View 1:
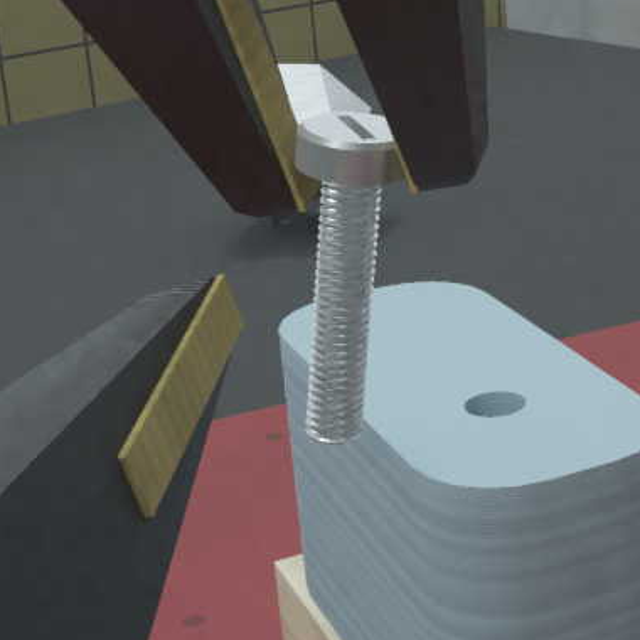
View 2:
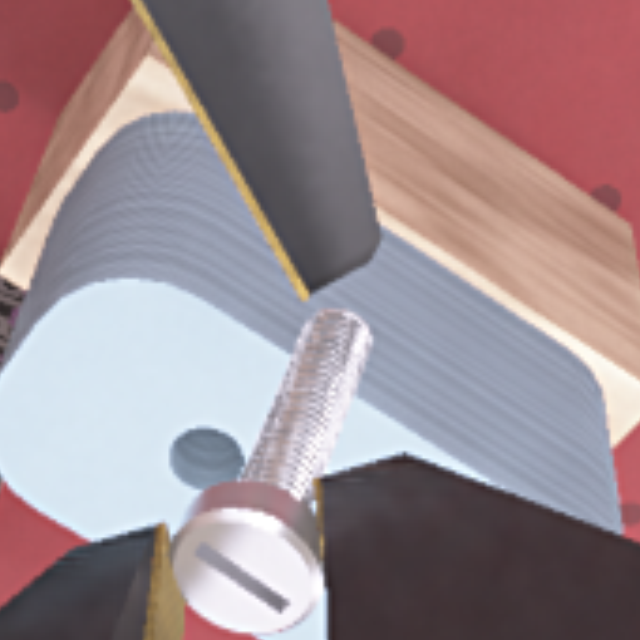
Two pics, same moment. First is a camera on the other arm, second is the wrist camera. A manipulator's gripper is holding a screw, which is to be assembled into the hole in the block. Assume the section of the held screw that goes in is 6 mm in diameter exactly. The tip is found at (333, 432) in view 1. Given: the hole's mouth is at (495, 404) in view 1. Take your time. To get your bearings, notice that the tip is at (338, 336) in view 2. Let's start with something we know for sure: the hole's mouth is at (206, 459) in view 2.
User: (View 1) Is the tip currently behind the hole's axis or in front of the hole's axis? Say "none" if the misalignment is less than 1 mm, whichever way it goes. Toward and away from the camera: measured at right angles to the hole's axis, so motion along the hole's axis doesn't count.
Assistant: In front
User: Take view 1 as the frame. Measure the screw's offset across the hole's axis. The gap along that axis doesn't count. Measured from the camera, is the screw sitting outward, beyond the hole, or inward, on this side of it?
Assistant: Inward
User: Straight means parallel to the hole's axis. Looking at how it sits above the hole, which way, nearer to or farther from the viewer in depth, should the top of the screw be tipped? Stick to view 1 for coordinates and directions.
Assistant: Away from the viewer
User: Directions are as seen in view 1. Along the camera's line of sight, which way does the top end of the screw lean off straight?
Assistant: Toward the camera
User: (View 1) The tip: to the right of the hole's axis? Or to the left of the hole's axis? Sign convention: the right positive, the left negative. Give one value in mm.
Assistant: -17.2
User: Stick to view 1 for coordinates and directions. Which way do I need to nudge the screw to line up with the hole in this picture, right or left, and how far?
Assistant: Right, 17.2 mm
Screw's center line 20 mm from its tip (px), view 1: (346, 253)
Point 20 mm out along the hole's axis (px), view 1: (482, 227)
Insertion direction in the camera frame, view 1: [0.05, 0.97, 0.25]
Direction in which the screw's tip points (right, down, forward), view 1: [-0.11, 0.95, 0.29]
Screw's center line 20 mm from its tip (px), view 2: (284, 471)
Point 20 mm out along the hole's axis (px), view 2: (182, 595)
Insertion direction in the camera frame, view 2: [0.08, -0.55, 0.83]
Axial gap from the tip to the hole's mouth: 0.6 mm
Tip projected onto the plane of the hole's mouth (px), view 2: (338, 332)
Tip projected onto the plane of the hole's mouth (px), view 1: (333, 437)
